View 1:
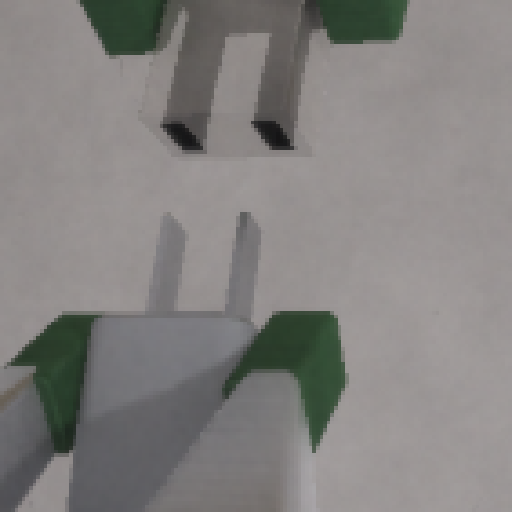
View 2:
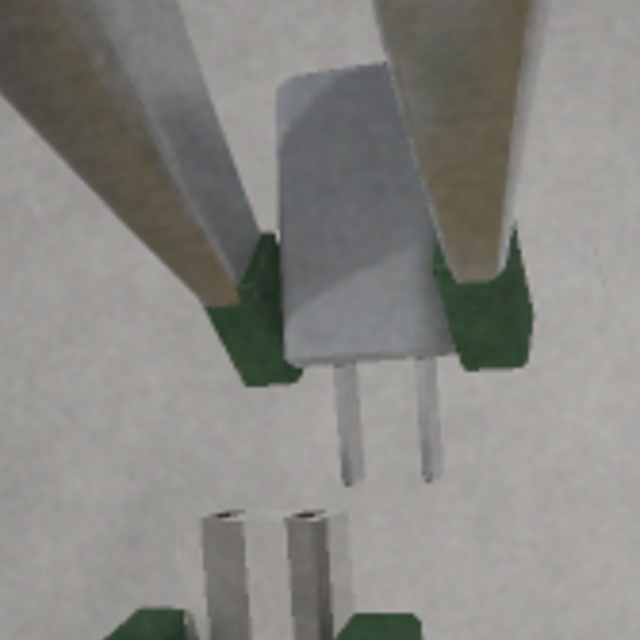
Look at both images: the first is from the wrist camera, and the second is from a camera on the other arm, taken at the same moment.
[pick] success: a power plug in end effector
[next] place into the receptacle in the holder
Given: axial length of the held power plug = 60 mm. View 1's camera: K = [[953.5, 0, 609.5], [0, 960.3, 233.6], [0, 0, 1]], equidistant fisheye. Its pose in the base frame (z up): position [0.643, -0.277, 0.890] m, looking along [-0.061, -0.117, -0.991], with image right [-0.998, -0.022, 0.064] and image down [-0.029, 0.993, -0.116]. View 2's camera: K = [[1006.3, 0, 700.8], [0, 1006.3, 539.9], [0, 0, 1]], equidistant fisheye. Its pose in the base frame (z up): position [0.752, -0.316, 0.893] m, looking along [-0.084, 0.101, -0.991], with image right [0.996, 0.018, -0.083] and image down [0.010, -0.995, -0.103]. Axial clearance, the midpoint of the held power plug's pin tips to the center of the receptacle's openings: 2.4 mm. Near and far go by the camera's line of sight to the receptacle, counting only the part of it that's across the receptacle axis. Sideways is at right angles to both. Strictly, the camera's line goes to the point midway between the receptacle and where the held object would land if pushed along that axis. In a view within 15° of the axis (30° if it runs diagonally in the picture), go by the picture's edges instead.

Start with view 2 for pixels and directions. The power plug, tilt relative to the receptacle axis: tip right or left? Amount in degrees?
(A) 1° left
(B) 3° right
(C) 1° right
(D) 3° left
B

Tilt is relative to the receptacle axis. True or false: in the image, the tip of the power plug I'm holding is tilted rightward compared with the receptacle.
True

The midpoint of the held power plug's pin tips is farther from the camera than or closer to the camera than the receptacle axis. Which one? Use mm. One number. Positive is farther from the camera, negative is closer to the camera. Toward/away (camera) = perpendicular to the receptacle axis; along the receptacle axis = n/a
17.1

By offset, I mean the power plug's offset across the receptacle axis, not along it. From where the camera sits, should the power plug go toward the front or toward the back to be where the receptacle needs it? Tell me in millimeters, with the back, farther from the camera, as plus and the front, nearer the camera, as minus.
-17.1 mm

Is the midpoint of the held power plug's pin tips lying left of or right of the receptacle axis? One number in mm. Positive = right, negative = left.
18.8

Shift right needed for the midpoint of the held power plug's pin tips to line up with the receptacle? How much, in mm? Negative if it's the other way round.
-18.8

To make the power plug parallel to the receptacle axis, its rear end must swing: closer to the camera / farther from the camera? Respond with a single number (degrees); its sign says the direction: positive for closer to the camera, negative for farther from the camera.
-4

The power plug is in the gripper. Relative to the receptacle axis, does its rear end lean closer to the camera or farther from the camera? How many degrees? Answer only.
Closer, 4°

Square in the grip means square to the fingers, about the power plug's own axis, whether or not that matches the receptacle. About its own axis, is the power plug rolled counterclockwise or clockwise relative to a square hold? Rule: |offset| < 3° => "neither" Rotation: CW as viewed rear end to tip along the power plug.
neither
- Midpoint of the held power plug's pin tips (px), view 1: (212, 221)
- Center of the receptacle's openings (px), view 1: (227, 136)
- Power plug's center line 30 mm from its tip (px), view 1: (185, 418)
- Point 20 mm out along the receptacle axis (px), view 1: (203, 289)
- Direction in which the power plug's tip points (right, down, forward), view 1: [-0.02, -0.90, 0.43]
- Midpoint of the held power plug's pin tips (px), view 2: (393, 481)
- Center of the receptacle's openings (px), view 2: (263, 515)
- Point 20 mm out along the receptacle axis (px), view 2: (258, 362)
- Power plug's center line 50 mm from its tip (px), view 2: (375, 147)
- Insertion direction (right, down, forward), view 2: [0.00, 0.99, 0.14]
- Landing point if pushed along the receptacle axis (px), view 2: (394, 497)
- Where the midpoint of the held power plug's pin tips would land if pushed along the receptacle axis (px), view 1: (215, 205)
